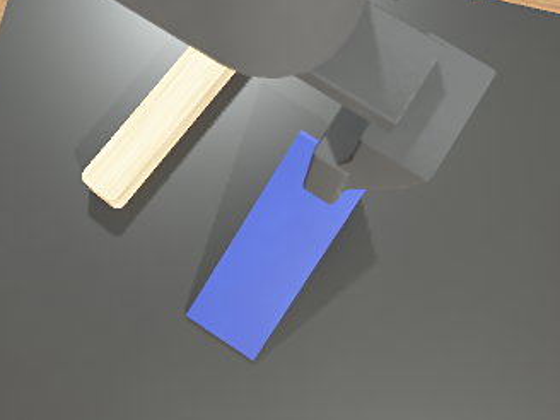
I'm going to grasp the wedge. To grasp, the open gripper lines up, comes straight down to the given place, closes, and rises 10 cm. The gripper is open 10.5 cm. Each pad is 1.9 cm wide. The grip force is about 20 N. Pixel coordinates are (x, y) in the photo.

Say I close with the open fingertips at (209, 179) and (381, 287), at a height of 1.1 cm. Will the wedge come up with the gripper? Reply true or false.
true
